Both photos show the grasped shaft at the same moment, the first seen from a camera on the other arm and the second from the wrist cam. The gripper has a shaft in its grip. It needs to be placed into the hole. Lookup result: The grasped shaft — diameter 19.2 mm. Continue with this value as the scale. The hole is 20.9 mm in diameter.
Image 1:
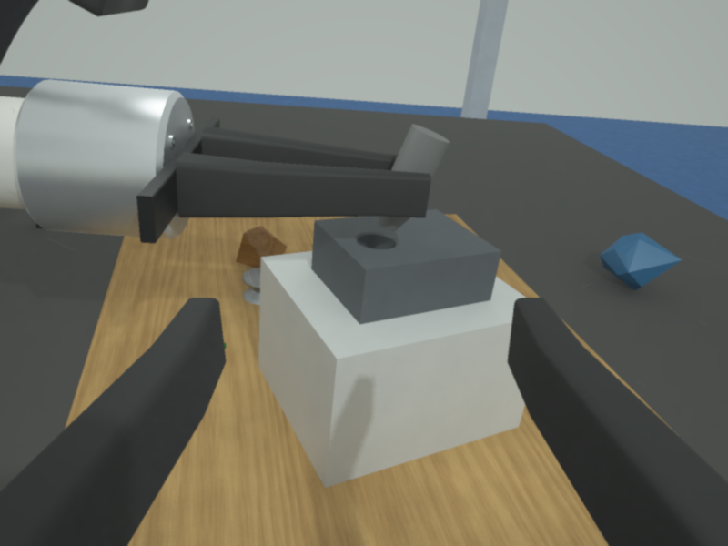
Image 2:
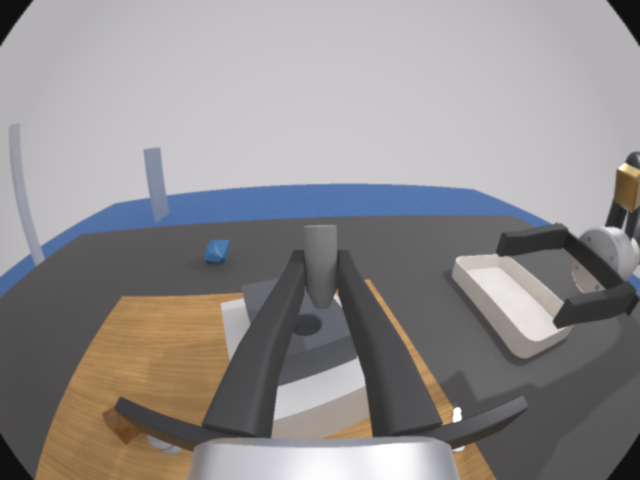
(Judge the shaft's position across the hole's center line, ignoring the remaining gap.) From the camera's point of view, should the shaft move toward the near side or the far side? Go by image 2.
Toward the near side.
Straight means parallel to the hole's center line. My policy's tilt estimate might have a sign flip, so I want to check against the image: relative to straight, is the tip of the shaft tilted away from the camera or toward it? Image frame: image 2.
The tip is tilted toward the camera.
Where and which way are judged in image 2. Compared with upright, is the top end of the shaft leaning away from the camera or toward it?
away
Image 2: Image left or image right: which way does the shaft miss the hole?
Image right
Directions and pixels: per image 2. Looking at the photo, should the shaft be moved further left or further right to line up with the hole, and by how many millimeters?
Further left, 11.2 mm
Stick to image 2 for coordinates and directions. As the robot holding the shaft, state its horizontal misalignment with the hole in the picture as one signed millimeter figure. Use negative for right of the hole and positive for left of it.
-11.2 mm
